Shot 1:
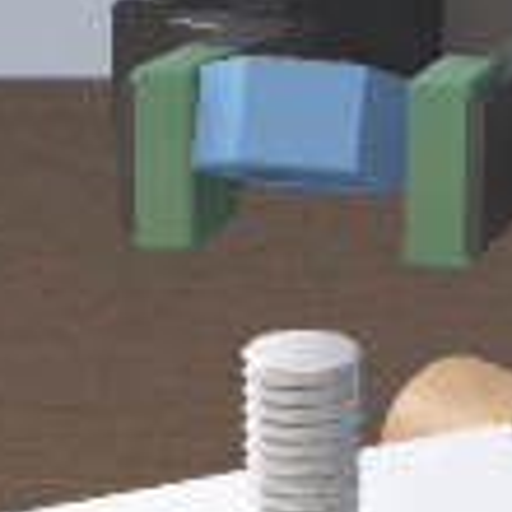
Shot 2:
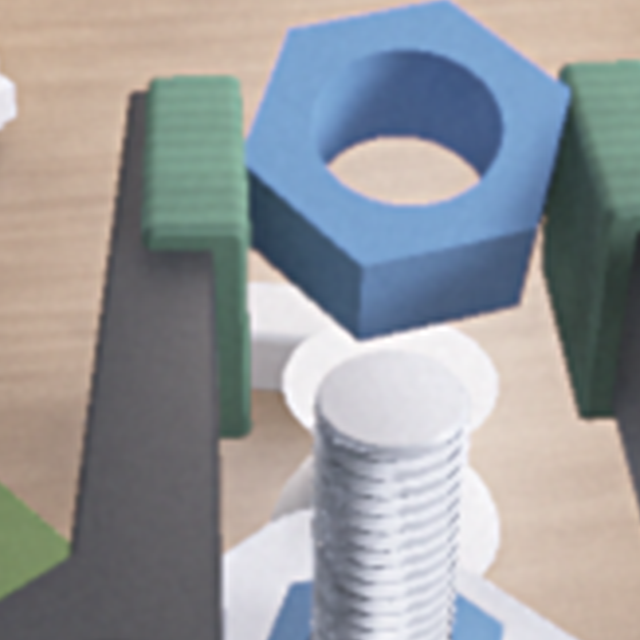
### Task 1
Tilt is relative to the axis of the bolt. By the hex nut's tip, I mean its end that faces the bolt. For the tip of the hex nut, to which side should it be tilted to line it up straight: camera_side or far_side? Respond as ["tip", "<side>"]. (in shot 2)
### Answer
["tip", "camera_side"]

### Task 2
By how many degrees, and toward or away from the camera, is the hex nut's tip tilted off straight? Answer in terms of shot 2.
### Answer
21 degrees, away from the camera.

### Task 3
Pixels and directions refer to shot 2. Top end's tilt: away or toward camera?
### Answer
toward

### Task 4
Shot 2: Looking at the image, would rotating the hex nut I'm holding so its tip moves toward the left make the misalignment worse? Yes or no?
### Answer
Yes
